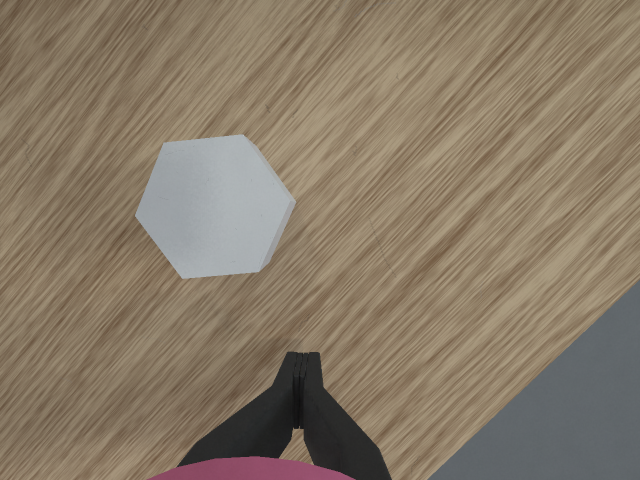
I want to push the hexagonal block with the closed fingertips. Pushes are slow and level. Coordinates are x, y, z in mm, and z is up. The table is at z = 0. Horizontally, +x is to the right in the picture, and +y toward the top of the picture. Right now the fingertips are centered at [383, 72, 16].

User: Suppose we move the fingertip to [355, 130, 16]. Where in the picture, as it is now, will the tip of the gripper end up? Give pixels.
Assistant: [233, 239]

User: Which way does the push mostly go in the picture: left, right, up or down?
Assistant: up

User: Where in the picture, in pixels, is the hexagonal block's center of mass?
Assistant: [221, 208]

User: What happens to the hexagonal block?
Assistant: It slides along with almost no turn.
